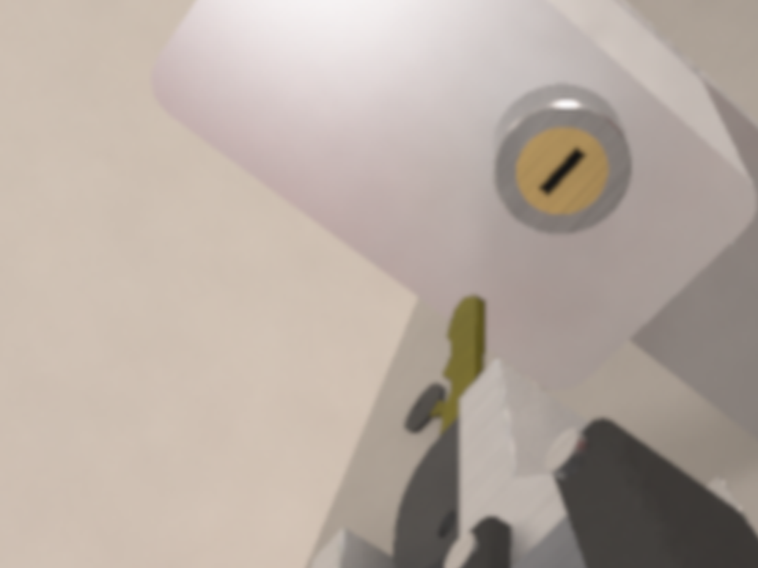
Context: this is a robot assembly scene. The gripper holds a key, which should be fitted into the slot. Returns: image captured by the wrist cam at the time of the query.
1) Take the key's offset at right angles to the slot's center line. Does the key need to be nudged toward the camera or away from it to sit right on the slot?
Toward it

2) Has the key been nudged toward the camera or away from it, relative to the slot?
Away from it

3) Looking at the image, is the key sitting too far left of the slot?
Yes

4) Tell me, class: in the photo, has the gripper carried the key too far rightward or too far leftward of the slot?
It has carried it too far leftward.

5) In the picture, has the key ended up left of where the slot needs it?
Yes

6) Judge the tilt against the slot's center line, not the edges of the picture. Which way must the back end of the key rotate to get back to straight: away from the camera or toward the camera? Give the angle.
Toward the camera, 6°

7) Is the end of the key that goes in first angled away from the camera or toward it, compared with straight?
toward
